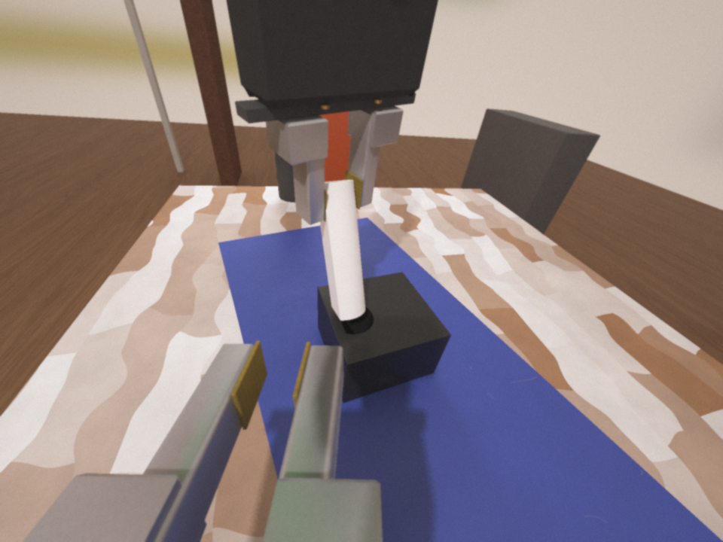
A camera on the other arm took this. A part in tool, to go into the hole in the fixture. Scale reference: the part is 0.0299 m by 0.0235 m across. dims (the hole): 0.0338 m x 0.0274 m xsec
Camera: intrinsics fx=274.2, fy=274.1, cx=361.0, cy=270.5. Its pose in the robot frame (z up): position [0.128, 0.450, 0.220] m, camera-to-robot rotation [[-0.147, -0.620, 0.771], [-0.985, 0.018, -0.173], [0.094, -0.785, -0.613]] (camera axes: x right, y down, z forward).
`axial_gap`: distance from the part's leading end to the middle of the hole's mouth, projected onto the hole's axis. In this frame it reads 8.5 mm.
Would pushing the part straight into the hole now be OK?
No. Tilt the part's upper end 11° right and 18° closer to the camera, pivoting on its tip. Move the part 6 mm right. Then push it straight in.

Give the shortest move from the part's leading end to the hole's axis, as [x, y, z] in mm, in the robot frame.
[-0.4, -5.8, 0.0]

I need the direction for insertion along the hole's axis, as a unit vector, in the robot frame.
[0.00, 0.00, -1.00]

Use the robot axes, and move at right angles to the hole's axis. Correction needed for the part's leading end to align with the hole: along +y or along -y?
-y
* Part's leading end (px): (346, 310)
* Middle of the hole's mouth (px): (352, 317)
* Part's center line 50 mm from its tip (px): (338, 248)
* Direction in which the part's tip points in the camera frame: [0.09, 0.93, 0.34]
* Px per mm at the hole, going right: 1.2
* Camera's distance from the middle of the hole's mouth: 22.4 cm
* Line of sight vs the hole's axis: 42°
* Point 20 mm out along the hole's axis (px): (354, 299)
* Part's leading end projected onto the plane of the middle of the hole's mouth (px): (345, 317)
